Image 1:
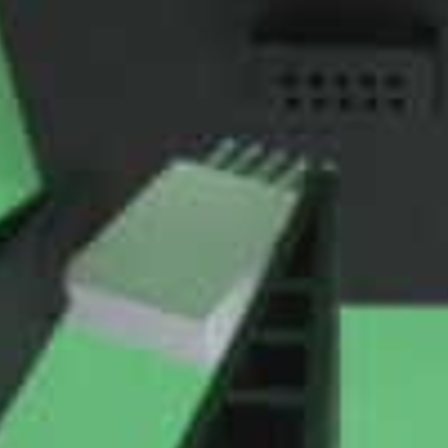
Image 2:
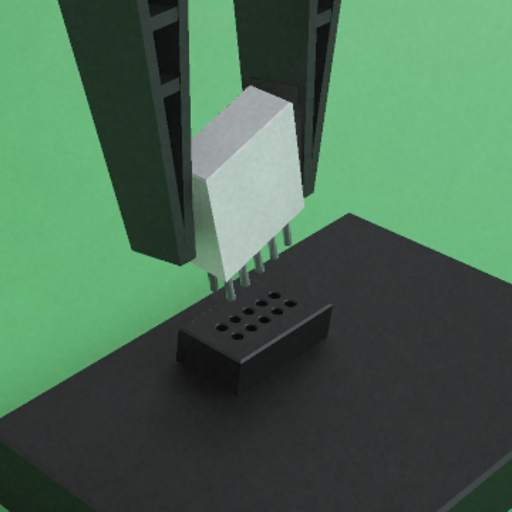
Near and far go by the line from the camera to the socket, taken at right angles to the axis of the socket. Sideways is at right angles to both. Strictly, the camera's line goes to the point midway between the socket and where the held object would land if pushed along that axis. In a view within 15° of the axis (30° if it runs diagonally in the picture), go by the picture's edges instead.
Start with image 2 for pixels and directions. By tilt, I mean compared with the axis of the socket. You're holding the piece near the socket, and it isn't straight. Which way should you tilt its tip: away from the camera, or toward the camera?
toward

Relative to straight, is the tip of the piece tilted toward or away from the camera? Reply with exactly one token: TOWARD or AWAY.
AWAY

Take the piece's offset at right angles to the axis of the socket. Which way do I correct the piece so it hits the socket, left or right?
right

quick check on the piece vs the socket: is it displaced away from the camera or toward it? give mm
toward the camera, 5.9 mm

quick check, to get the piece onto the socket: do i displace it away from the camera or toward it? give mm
away from the camera, 5.9 mm

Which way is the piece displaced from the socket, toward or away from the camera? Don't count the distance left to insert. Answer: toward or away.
toward

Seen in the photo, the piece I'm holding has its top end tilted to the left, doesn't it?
Yes
